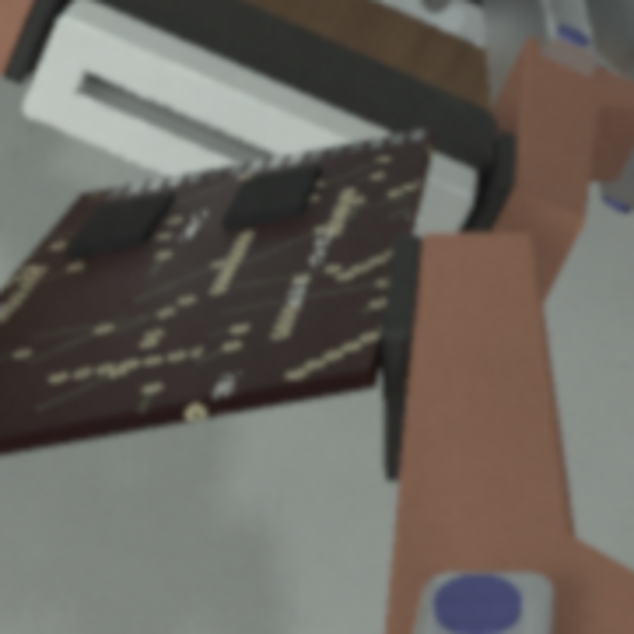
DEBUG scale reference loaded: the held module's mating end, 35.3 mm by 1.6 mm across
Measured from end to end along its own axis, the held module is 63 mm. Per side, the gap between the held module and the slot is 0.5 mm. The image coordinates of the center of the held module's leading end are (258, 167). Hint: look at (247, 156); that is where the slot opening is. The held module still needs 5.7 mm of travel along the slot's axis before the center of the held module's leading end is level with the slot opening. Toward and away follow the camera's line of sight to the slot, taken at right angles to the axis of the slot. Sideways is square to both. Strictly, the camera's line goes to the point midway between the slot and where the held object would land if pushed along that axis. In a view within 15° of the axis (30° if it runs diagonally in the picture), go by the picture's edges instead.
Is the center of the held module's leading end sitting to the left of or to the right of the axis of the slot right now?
Right

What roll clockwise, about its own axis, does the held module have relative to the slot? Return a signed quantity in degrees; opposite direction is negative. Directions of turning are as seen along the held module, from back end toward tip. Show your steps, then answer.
Across its tip, its midline runs from (83, 200) to (434, 134)
Matched to the slot, that would run from (92, 93) to (421, 241)
So it's rolled about 36° anticlockwise
=> -36

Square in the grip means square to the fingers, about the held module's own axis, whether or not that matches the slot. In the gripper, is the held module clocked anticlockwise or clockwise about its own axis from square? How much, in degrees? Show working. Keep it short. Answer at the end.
Across its tip, its midline runs from (83, 200) to (434, 134)
Square in the fingers, that would run from (78, 167) to (437, 168)
So it's rolled about 11° anticlockwise
=> 11° anticlockwise

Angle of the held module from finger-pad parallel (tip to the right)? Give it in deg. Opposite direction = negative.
1

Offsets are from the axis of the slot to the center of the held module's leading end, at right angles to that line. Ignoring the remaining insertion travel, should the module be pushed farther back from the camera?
Yes.

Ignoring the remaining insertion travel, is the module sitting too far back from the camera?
No.
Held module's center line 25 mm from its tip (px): (213, 246)
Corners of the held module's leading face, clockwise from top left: (81, 192), (432, 127), (435, 142), (85, 208)
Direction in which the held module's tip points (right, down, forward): [0.01, -0.18, 0.98]
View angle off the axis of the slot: 23°
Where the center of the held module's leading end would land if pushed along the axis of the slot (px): (267, 146)
